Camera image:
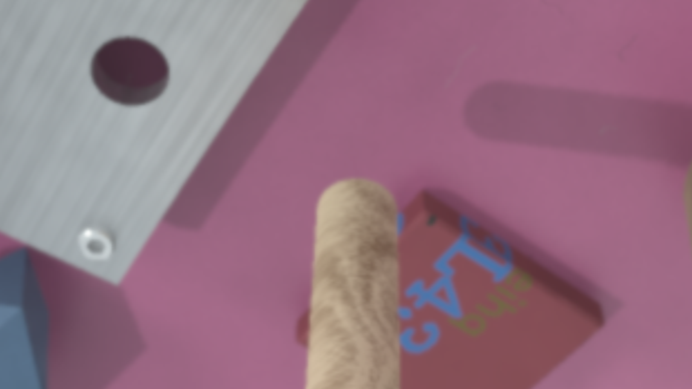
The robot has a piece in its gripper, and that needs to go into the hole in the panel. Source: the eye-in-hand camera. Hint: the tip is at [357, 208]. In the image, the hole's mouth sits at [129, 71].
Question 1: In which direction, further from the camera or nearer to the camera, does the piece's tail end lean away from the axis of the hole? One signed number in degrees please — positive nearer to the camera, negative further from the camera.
-0.5
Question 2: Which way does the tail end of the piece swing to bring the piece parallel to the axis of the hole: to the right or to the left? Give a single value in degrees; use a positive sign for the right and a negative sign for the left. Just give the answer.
1.0
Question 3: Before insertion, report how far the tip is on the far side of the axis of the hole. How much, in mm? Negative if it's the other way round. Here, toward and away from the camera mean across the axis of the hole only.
7.9
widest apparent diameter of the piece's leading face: 68 px
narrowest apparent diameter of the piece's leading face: 55 px
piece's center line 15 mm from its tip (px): [355, 292]
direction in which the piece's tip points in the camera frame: [0.02, -0.67, 0.74]
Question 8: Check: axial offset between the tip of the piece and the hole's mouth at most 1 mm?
no
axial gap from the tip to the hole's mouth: 10.9 mm
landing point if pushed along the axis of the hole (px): [356, 155]
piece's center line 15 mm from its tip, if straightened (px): [358, 291]
